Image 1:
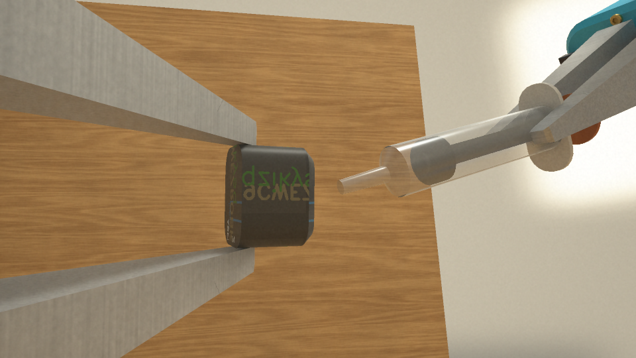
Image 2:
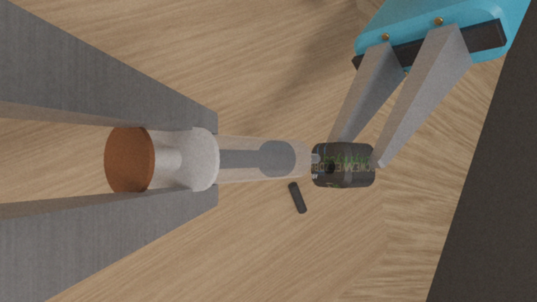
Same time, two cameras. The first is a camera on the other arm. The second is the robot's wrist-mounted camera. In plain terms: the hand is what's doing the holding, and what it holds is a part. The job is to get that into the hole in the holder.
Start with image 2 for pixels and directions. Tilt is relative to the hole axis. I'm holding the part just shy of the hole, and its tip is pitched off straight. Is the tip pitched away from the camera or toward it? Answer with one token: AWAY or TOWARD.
AWAY
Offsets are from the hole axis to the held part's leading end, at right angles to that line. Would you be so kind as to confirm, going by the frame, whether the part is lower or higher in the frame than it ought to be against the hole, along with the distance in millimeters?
Higher, 4 mm
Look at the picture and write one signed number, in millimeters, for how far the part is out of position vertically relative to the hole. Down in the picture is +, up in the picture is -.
-4 mm
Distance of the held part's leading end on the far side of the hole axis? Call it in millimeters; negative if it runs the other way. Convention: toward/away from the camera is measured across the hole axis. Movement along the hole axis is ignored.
-1
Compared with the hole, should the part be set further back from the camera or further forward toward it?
Further back
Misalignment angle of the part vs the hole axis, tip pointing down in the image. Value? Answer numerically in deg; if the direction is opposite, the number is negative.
-1
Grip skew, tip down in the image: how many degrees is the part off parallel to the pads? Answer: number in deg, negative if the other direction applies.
0
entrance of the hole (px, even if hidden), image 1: (302, 192)
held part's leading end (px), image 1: (340, 187)
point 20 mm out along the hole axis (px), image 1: (367, 193)
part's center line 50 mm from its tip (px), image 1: (477, 147)
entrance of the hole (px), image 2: (329, 166)
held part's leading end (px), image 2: (316, 158)
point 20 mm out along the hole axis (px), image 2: (297, 166)
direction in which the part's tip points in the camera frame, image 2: [0.58, 0.01, 0.82]
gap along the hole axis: 10 mm
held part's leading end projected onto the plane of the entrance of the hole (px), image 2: (331, 158)
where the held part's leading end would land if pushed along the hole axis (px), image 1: (307, 186)
